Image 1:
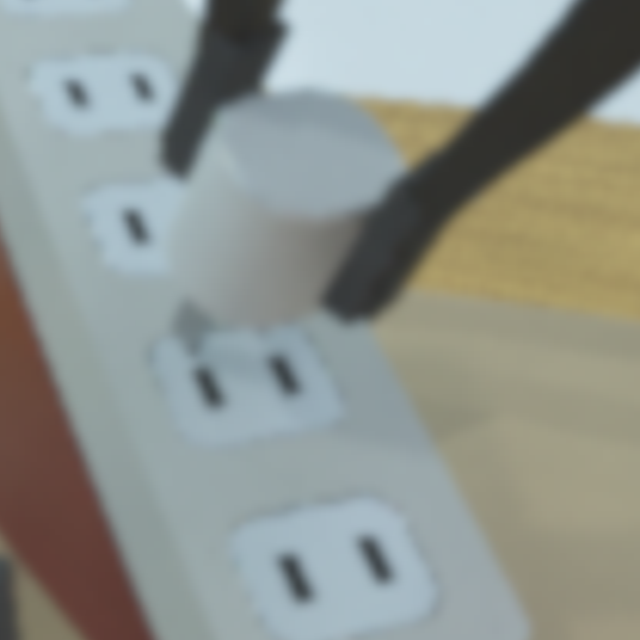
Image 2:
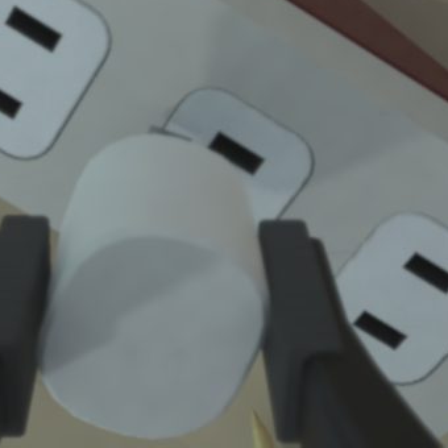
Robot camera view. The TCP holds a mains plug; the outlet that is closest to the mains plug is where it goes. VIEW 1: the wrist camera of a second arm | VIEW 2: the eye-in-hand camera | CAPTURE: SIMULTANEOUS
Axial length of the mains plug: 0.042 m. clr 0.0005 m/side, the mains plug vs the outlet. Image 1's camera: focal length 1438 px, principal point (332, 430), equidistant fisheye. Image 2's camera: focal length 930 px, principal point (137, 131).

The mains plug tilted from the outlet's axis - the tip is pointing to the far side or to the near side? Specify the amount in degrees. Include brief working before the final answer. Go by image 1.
Tip at (217, 331)
30 mm back along its center line: (283, 206)
If it were straight, that would be at (261, 189)
The difference has a component of 7.6 px to the near side
At about 4.68 px/mm, that's 7.6 / 4.68 = 1.6 mm
Its back end leans asin(1.6 / 30) = 3° that way, so its tip points to the far side
=> 3° to the far side
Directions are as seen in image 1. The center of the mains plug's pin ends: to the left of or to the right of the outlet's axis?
left
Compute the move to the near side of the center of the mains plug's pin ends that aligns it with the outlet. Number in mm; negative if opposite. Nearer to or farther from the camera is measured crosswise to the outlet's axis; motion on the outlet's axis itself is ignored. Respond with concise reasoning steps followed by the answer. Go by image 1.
Image 1: tip at (217, 331), outlet at (246, 381)
Image 2: tip at (154, 172), outlet at (213, 185)
Let g be the gap along the axis, d the offset away from image 1's camera, and s the offset to the right in image 1
s ≈ -6.7 mm
In image 1 it looks 5.8 mm out along the axis: 0.67 g + 0.74 d + 0.02 s = 5.8
In image 2 it looks -0.3 mm out along the axis: 0.45 g - 0.75 d - 0.48 s = -0.3
Solving: g = 2.2 mm, d = 6.0 mm
=> +6.0
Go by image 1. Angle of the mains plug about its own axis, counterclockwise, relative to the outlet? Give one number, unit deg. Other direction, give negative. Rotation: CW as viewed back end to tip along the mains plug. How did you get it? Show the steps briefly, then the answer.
Across its tip, its midline runs from (207, 315) to (226, 347)
Matched to the outlet, that would run from (210, 314) to (223, 347)
So it's rolled about 11° counterclockwise
=> +11
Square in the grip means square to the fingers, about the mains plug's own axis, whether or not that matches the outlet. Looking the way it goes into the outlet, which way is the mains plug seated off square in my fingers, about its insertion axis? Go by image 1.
Clockwise
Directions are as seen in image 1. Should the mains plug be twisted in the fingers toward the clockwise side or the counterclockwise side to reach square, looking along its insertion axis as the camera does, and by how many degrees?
the counterclockwise side, 19 degrees
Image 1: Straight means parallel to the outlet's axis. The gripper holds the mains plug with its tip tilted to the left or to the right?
The tip is tilted to the left.
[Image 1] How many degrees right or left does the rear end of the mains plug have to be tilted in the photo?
7° left.
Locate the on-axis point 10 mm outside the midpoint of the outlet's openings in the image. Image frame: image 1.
(261, 338)
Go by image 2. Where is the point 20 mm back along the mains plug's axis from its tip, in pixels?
(153, 238)
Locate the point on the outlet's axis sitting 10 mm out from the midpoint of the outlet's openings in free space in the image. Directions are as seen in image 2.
(207, 216)
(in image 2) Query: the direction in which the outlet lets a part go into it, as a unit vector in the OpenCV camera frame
[0.16, -0.39, 0.91]
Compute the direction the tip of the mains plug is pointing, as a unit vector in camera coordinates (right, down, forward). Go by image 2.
[0.02, -0.39, 0.92]
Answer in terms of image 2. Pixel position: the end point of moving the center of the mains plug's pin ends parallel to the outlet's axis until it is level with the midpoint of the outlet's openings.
(156, 166)
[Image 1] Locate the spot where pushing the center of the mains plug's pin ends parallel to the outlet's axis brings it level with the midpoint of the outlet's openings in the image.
(214, 340)
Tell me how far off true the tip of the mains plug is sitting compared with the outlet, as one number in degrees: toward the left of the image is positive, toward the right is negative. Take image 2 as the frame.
7°
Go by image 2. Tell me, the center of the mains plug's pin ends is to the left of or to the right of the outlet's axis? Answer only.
left
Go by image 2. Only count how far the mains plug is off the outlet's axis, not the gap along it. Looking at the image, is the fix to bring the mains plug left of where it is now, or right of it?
The fix is to bring it right.
